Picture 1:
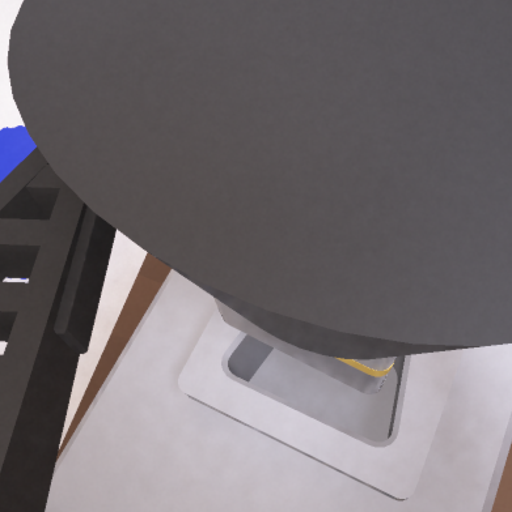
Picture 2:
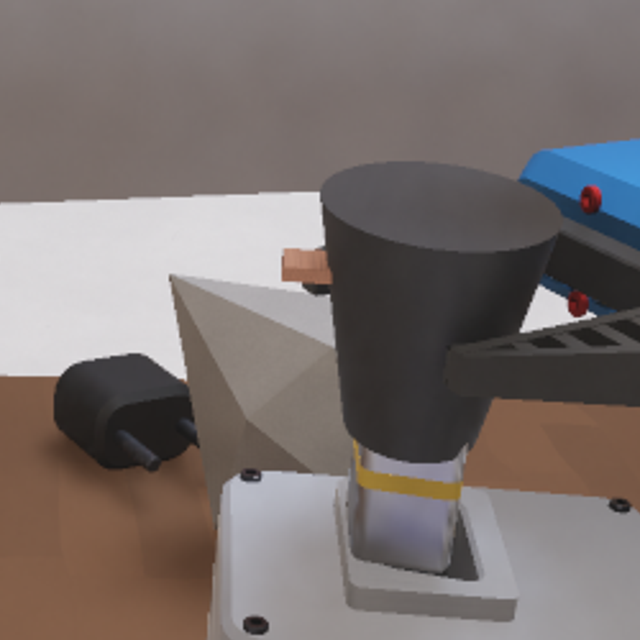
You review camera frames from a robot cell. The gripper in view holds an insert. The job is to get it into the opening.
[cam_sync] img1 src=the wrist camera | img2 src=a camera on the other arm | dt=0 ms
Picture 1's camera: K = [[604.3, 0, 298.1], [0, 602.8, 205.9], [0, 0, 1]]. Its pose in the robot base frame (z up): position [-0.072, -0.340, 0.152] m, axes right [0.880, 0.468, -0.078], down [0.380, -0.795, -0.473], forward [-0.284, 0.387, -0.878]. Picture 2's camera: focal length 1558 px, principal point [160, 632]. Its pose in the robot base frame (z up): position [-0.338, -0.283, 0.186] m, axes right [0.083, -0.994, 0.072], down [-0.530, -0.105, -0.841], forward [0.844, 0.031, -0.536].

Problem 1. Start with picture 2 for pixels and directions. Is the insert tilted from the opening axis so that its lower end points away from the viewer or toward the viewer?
Toward
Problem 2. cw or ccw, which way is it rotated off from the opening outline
cw
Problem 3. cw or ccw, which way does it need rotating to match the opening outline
ccw
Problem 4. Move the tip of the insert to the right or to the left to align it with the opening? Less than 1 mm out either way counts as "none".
Right
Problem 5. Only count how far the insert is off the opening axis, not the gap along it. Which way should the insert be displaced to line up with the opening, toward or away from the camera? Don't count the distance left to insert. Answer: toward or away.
away
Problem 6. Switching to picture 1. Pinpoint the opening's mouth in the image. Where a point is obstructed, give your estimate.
[323, 356]
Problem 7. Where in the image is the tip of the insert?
[317, 314]
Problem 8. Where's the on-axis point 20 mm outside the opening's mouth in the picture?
[316, 319]
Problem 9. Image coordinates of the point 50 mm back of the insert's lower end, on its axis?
[322, 148]
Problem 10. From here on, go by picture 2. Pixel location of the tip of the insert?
[394, 535]
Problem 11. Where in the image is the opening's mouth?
[423, 535]
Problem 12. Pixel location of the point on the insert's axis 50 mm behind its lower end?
[431, 258]
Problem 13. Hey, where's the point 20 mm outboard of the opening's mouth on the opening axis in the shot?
[441, 435]
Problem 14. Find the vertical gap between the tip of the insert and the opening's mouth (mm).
1.5 mm
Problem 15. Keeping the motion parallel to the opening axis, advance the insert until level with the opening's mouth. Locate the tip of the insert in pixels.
[393, 542]
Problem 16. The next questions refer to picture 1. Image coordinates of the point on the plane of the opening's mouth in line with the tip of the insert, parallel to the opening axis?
[317, 317]
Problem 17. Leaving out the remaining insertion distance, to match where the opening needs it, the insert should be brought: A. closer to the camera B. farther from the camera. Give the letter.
A
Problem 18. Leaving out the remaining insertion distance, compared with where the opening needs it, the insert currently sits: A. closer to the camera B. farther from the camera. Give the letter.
B
